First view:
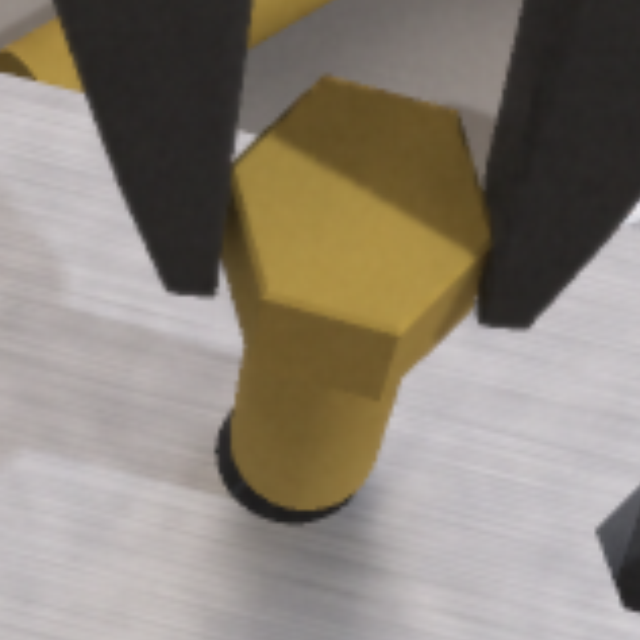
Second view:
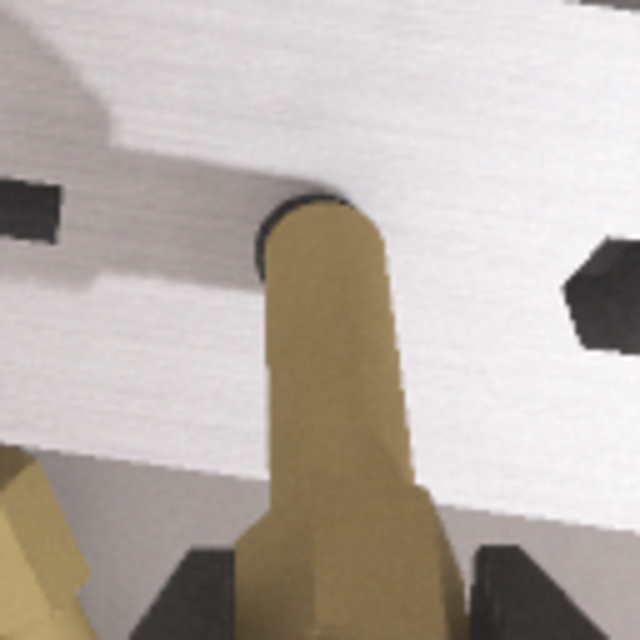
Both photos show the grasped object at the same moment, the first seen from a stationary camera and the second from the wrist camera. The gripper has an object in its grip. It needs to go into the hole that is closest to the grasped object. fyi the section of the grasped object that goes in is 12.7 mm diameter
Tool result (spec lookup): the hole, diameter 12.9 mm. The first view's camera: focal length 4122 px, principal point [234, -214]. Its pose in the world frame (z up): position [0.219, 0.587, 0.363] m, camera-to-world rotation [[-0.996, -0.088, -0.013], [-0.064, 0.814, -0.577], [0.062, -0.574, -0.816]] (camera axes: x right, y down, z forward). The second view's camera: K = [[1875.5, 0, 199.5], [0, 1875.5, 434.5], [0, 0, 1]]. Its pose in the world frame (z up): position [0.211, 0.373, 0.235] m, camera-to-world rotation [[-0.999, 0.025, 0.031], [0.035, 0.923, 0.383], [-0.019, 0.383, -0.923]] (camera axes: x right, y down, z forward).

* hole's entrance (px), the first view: [291, 454]
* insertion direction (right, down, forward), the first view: [-0.06, 0.57, 0.82]
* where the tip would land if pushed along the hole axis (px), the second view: [323, 248]
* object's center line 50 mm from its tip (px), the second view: [347, 560]
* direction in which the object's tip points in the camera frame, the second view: [0.02, -0.58, 0.82]
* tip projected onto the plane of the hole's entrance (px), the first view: [302, 450]
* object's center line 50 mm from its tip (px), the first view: [343, 275]
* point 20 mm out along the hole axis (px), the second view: [322, 313]
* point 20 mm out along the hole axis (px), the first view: [309, 344]
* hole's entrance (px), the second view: [315, 252]
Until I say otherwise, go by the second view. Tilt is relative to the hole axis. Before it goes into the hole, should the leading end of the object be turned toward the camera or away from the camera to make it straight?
away
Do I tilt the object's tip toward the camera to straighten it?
No.
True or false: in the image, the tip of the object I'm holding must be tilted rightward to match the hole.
False
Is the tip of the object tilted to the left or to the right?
The tip is tilted to the right.
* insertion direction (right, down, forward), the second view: [0.02, -0.38, 0.92]
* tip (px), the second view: [324, 256]
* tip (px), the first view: [304, 435]
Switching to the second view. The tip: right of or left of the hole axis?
right
